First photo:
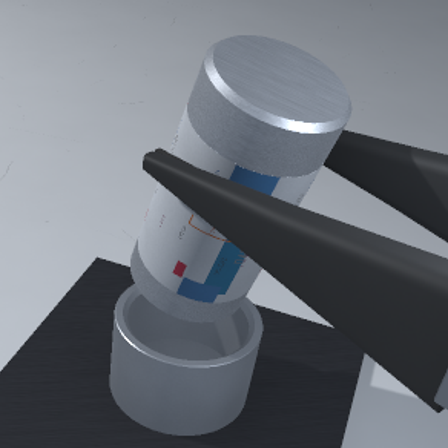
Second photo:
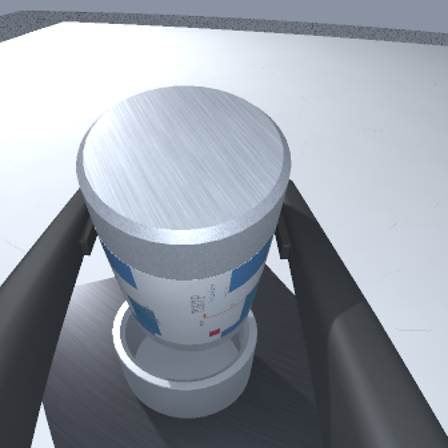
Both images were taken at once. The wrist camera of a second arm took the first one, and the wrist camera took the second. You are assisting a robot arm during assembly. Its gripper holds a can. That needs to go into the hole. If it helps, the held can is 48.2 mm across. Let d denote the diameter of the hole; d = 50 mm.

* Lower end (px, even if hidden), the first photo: (186, 278)
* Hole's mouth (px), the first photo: (188, 316)
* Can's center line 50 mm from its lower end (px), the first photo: (231, 183)
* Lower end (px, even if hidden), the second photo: (190, 298)
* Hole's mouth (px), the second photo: (184, 328)
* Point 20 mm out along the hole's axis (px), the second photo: (182, 302)
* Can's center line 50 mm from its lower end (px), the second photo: (187, 241)
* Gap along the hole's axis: 13.8 mm
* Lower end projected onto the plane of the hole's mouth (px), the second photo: (191, 316)
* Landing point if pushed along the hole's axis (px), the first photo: (182, 305)

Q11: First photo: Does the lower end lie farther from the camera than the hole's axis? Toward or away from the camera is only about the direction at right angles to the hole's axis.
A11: Yes

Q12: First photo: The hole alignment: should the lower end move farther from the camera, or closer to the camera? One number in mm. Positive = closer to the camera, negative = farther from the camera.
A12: 6.4

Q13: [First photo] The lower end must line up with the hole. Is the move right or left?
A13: Right

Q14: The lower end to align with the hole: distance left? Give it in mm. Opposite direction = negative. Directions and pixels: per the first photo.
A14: -3.2

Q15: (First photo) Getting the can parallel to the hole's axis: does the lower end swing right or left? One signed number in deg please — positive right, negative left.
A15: 12

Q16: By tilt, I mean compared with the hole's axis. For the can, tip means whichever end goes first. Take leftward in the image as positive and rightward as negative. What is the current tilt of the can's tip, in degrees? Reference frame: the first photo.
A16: 12°

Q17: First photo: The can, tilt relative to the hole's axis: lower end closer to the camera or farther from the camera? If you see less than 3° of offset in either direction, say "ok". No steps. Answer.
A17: Farther

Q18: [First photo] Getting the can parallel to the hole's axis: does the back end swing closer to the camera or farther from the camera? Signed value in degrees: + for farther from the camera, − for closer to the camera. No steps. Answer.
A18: 10

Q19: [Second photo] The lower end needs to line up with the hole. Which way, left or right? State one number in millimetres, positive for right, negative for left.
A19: -3.4

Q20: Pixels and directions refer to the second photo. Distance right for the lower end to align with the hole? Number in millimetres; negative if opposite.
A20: -3.4
